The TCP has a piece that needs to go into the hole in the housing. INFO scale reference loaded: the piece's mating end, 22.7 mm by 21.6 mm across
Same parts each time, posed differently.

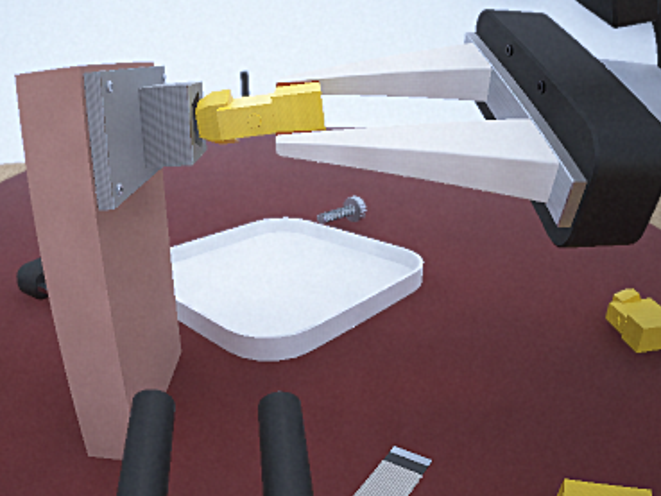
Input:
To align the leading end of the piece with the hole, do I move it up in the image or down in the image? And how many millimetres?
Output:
0.6 mm up

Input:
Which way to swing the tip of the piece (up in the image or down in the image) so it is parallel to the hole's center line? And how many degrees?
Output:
6° up
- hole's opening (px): [198, 120]
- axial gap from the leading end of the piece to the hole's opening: 2.0 mm

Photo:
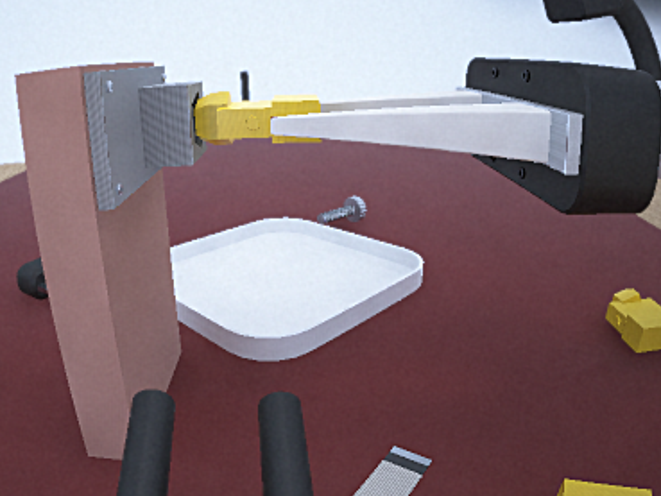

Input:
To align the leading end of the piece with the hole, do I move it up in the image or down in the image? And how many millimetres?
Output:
0.0 mm

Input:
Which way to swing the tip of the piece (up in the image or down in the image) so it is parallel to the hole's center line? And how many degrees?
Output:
0°
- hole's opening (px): [198, 120]
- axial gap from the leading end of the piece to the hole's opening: 0.2 mm

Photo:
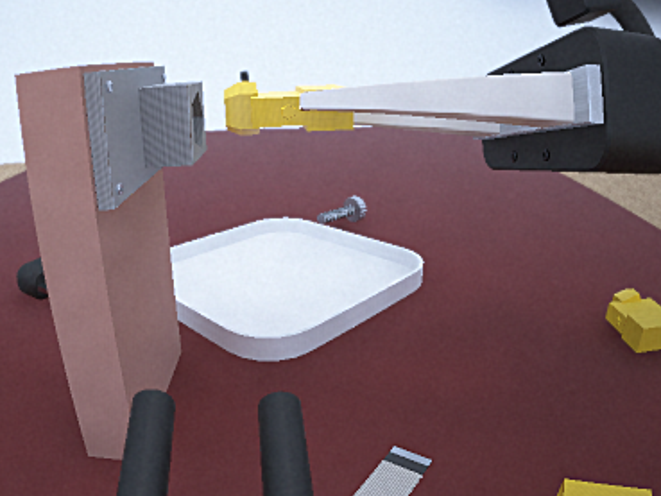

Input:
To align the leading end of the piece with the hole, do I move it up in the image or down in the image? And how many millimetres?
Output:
3.5 mm down

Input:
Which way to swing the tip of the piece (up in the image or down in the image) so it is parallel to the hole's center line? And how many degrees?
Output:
1° up
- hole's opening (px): [198, 120]
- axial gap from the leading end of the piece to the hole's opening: 11.6 mm

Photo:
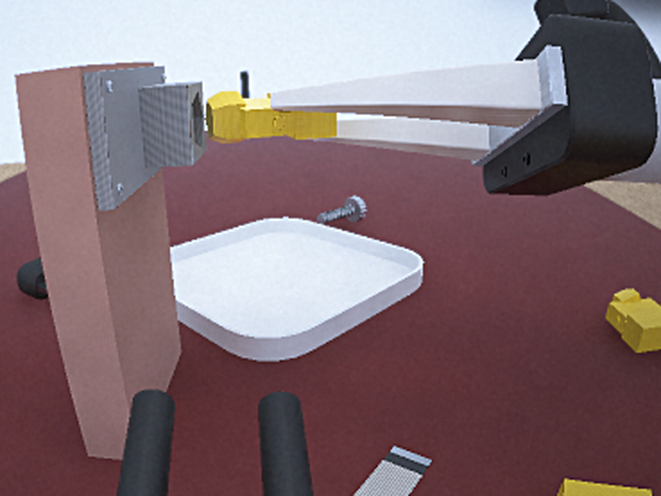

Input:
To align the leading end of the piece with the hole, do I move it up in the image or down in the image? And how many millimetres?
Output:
0.1 mm up

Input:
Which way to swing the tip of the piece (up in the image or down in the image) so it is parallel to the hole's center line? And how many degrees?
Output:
2° up
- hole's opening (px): [198, 120]
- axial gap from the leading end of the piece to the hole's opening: 4.7 mm

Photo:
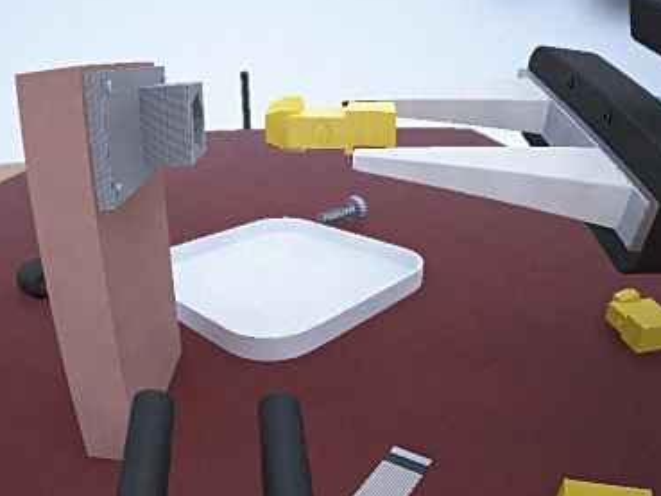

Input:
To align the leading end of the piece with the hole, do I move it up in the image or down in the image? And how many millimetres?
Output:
3.5 mm up

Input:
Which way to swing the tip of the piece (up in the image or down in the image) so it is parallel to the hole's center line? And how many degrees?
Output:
1° down
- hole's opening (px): [198, 120]
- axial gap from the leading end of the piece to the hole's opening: 29.7 mm

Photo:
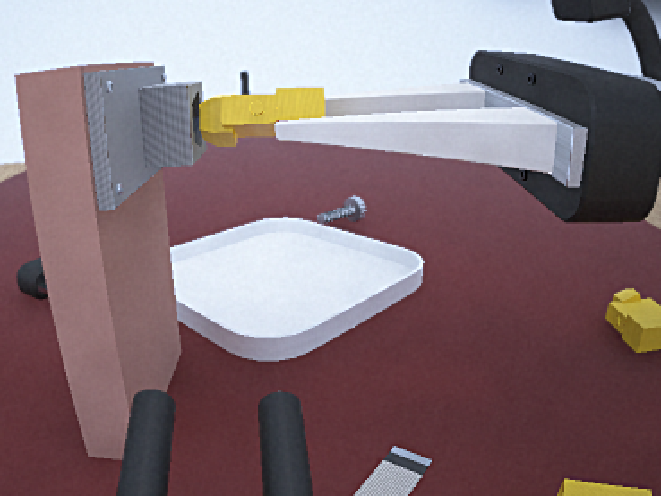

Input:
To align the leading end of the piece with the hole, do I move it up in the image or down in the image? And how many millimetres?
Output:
0.2 mm down

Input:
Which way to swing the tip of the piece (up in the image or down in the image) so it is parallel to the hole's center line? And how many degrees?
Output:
0°
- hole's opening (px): [198, 120]
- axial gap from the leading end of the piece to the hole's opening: 2.0 mm
